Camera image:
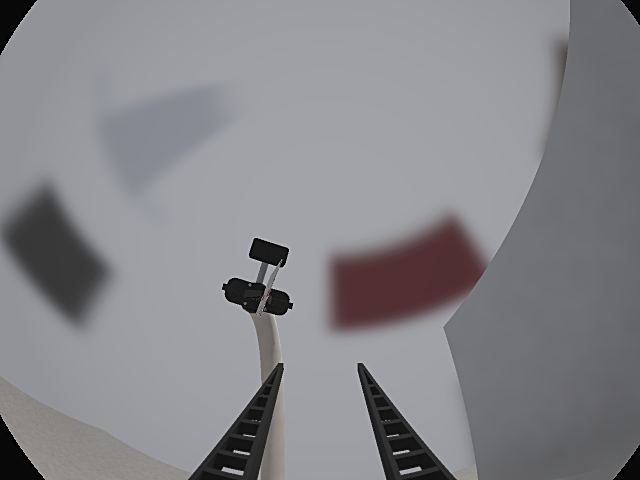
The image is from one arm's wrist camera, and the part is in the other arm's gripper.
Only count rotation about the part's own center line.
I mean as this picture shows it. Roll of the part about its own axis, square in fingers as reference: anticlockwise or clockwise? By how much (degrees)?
6.9° clockwise
